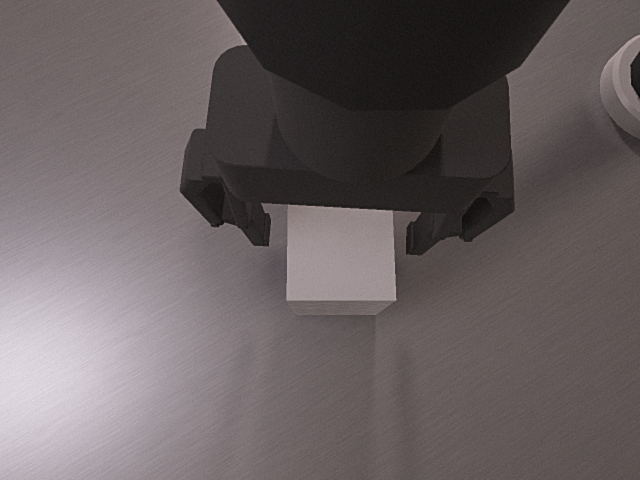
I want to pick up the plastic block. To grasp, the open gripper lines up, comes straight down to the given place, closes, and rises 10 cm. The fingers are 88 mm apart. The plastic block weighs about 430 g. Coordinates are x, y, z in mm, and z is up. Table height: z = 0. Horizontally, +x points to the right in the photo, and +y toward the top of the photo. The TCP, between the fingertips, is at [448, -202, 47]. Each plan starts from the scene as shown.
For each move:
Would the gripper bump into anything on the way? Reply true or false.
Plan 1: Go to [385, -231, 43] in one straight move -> true
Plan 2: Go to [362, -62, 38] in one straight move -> true
